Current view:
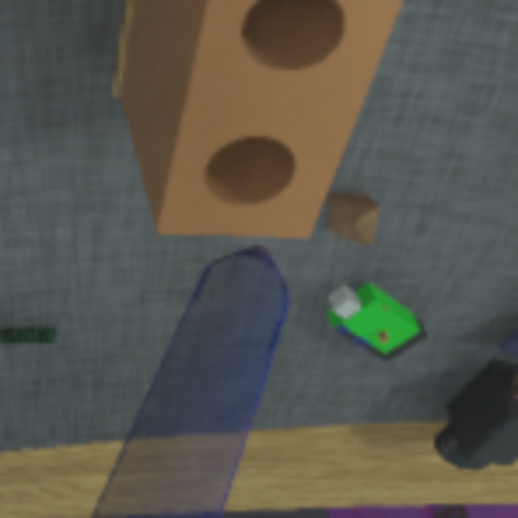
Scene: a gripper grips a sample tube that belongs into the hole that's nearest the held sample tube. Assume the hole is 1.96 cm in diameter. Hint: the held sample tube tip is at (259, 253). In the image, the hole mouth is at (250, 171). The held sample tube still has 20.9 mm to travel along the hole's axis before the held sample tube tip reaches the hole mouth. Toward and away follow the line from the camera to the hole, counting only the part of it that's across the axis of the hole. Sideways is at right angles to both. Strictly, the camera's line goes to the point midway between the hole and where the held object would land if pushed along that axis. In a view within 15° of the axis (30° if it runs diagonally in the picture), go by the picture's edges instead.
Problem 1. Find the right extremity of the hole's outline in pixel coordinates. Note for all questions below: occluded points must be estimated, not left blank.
(294, 158)
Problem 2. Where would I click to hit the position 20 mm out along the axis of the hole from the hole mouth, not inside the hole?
(274, 236)
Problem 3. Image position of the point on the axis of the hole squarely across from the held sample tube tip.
(275, 239)
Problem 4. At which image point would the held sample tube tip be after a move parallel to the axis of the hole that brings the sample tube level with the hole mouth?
(235, 185)
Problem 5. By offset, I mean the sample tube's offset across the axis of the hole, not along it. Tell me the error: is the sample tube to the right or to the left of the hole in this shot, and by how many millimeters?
To the left, 3.9 millimeters
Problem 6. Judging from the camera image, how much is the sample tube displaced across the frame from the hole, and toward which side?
3.9 mm toward the left
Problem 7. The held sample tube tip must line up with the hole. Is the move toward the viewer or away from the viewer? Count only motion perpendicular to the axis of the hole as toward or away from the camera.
toward
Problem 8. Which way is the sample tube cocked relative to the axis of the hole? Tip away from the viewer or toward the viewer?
away
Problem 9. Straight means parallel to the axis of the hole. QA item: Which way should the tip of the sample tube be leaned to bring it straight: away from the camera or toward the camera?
The tip should be leaned 22° toward the camera.
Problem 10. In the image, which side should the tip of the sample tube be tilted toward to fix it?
Left
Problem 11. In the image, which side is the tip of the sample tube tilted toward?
Right
